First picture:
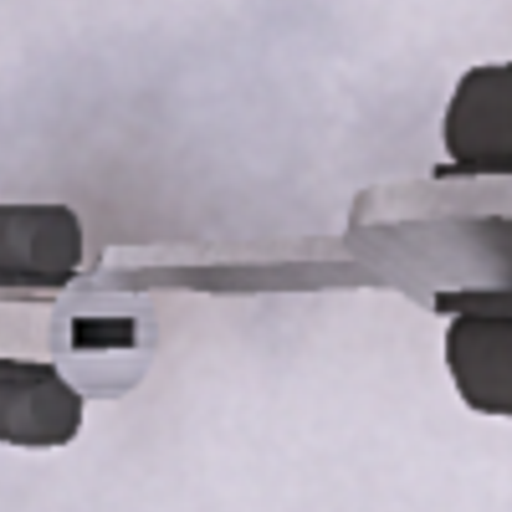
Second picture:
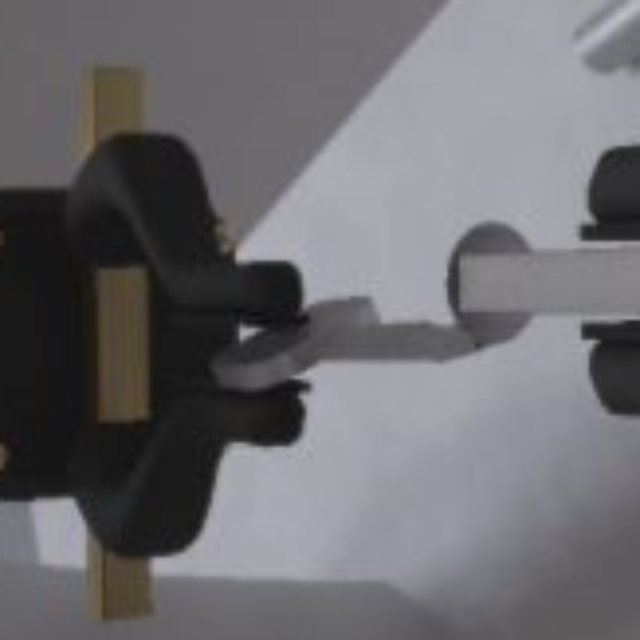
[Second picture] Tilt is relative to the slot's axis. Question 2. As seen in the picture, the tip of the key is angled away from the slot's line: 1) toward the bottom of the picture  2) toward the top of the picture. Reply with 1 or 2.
2
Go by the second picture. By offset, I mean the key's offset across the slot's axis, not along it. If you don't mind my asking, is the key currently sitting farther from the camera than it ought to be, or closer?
closer
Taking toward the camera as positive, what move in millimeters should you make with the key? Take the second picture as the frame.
-1 mm
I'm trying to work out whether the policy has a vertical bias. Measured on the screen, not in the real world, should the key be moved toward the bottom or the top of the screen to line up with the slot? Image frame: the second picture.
Top
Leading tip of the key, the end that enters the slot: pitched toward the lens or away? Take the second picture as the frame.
Toward the lens
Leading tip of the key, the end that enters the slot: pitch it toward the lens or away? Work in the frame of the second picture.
Away
